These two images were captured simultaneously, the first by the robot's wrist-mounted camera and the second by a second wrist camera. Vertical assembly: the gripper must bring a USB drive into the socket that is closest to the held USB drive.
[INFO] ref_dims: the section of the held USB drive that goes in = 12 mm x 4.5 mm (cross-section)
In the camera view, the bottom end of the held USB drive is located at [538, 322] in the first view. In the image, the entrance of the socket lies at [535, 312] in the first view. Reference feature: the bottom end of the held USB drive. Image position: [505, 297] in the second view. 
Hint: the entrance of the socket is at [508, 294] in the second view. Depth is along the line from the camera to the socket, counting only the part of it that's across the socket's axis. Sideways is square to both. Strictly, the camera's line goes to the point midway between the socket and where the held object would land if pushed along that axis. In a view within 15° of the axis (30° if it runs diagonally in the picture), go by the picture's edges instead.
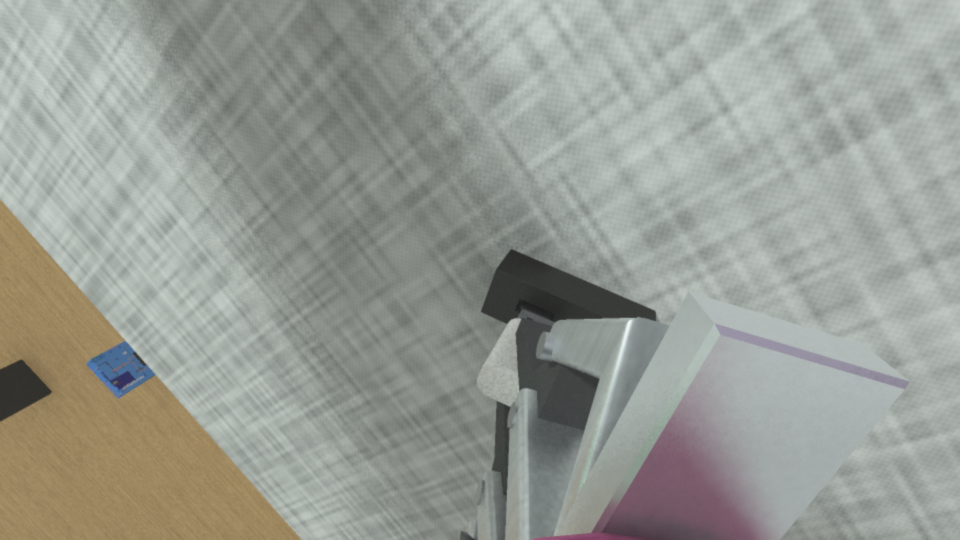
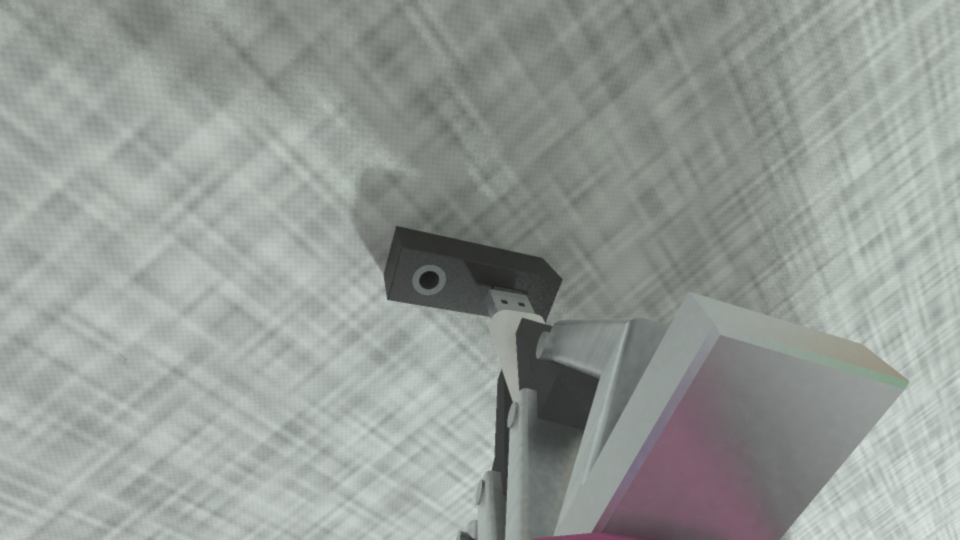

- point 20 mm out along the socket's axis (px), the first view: [519, 346]
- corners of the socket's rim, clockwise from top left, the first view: [519, 298], [556, 314], [550, 326], [514, 310]
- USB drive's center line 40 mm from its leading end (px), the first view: [511, 386]
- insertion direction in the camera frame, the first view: [0.30, -0.38, 0.88]
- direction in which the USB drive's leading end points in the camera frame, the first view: [0.25, -0.25, 0.94]
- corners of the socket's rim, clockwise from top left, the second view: [491, 284], [528, 291], [523, 304], [487, 298]
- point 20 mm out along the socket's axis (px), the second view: [529, 328]
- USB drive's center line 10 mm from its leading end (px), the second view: [514, 318]
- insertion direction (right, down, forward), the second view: [-0.25, -0.40, 0.88]
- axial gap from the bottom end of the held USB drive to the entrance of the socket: 4 mm
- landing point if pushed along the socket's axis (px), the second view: [501, 292]
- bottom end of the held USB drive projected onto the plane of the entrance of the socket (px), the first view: [541, 316]
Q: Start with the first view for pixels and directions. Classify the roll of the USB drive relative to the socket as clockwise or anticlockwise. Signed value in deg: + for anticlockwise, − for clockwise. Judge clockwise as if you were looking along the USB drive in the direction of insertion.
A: 1.4
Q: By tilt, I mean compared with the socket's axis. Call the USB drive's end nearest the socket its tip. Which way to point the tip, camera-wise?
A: Toward the camera.
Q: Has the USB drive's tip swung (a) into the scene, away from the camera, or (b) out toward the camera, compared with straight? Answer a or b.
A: a
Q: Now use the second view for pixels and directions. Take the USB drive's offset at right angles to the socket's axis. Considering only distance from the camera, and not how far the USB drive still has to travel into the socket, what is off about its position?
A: It is too close to the camera
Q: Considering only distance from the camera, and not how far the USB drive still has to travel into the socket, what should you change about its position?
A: Move it farther from the camera
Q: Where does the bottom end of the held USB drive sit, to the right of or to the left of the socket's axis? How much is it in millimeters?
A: left, 1 mm
